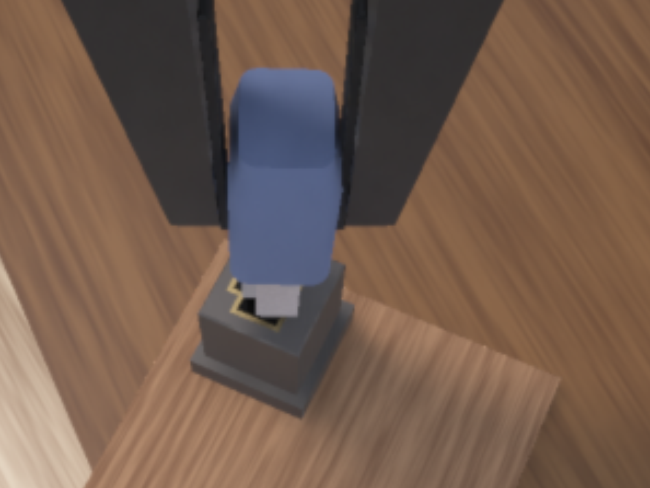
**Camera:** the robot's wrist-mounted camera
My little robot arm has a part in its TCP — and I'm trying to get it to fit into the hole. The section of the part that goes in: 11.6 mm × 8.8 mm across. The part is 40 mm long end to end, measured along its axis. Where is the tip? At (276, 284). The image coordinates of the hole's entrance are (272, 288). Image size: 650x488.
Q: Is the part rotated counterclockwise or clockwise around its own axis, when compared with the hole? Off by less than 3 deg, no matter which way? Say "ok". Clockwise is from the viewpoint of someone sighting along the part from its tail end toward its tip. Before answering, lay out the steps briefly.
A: Across its tip, its midline runs from (249, 284) to (303, 285)
Matched to the hole, that would run from (251, 274) to (301, 295)
So it's rolled about 25° counterclockwise
=> Counterclockwise

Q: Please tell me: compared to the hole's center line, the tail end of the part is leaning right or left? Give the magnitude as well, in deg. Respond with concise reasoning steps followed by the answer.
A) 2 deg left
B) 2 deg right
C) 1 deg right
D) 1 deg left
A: Tip at (276, 284)
30 mm back along its center line: (283, 168)
If it were straight, that would be at (275, 170)
The difference has a component of 8.8 px right
At about 7.57 px/mm, that's 8.8 / 7.57 = 1.2 mm
Its tail end leans asin(1.2 / 30) = 2° that way, so its tip points left
=> B

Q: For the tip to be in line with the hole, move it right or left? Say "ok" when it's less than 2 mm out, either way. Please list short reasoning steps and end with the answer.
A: Tip at (276, 284), hole at (272, 288)
Gap along the axis ≈ 2.2 mm
Pushed straight in, it lands at (276, 291)
Its miss has a component of 4.1 px right
Scale that way ≈ 6.1 px/mm
Offset = 4.1 / 6.1 = 0.7 mm
=> ok
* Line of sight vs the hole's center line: 29 deg
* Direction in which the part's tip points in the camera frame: [-0.04, 0.34, 0.94]
